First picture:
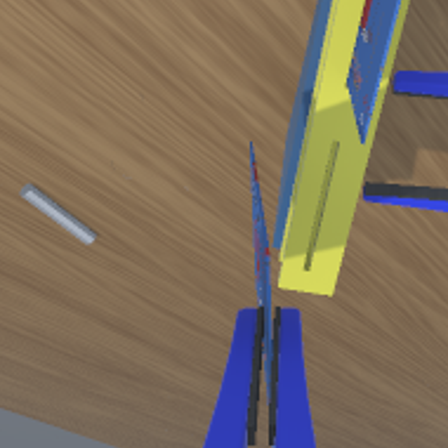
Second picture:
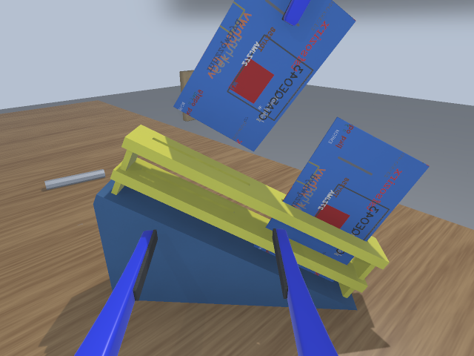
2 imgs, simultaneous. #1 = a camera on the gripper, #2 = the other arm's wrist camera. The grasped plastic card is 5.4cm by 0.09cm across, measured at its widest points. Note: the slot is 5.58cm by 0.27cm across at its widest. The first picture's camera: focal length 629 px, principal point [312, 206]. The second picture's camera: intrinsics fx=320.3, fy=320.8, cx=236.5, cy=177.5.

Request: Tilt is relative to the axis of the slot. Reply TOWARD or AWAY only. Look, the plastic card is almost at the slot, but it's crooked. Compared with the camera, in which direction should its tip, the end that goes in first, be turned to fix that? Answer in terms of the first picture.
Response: TOWARD
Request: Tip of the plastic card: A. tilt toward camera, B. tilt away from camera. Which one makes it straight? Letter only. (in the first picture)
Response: A
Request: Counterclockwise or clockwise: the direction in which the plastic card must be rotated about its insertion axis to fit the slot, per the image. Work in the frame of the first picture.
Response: clockwise
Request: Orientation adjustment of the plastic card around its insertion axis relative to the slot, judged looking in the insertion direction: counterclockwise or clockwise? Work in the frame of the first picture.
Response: clockwise
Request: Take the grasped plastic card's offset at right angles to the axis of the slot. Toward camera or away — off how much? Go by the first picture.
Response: 2.8 mm toward the camera.
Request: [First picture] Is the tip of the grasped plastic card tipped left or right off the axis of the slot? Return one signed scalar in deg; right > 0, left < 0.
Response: -6
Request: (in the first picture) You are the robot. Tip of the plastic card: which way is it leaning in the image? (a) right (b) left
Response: b
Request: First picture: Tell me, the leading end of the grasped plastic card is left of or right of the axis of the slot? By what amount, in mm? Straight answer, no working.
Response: left, 24.2 mm
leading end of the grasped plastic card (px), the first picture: [253, 214]
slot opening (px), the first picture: [320, 209]
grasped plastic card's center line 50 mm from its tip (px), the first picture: [261, 280]
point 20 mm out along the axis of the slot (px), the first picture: [322, 236]
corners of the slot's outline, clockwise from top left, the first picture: [332, 140], [340, 141], [309, 271], [302, 270]
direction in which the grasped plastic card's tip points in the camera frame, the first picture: [-0.13, -0.36, 0.92]
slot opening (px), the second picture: [202, 162]
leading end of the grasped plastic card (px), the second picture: [215, 130]
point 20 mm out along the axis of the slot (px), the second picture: [218, 128]
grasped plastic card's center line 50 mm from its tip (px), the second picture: [267, 54]
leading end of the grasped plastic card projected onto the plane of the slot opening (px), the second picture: [207, 146]
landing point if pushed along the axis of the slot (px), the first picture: [255, 200]
